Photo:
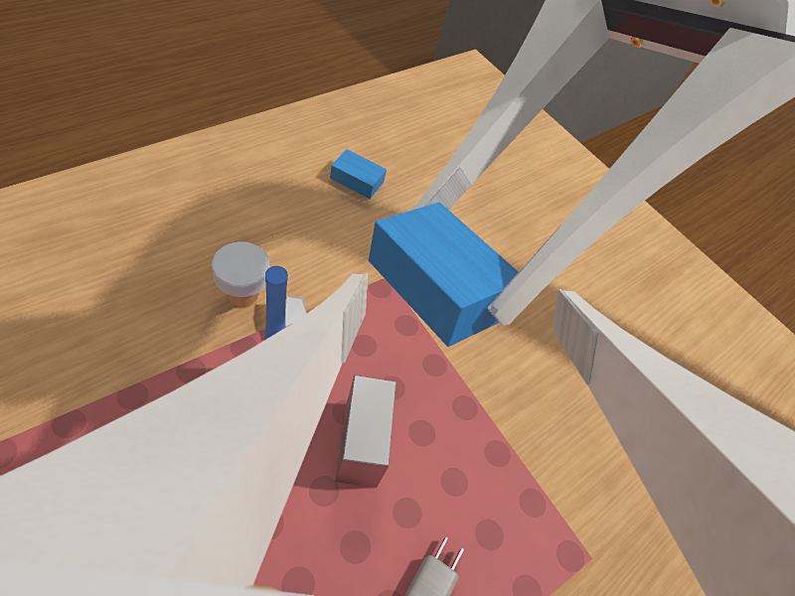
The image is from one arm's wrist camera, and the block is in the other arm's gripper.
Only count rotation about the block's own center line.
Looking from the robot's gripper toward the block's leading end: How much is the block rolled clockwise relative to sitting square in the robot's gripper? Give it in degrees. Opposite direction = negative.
-9
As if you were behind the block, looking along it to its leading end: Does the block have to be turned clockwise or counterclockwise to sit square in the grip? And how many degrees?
clockwise, 9°
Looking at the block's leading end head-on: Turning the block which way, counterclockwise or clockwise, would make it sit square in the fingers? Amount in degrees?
counterclockwise, 9°
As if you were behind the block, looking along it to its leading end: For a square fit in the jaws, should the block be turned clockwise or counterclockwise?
clockwise
